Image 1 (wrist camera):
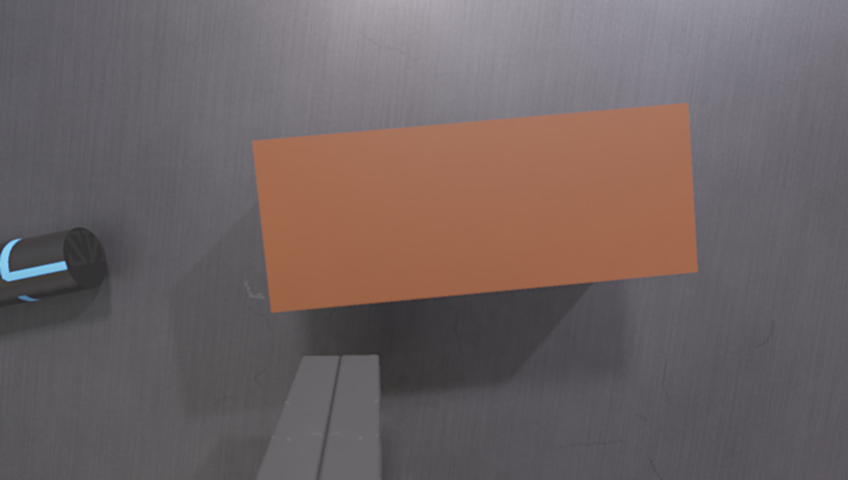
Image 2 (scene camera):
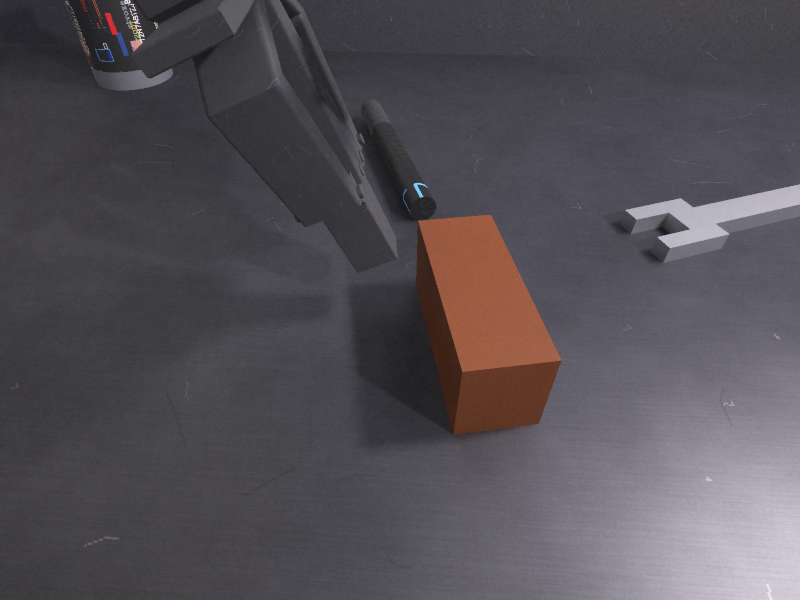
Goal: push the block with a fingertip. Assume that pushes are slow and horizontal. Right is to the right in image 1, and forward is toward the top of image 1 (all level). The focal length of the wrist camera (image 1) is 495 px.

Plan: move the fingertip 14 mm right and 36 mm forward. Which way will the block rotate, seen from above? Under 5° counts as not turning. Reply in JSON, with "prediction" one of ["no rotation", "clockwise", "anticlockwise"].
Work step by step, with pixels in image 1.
The push goes from (343, 390) to (409, 225).
In image 1, it goes mostly up.
The center of mass is at (468, 207). Projected to the push's height, it's at (474, 207).
The push's line passes left of the center of mass.
Pushing up, left of the center of mass, turns it clockwise.
Answer: {"prediction": "clockwise"}
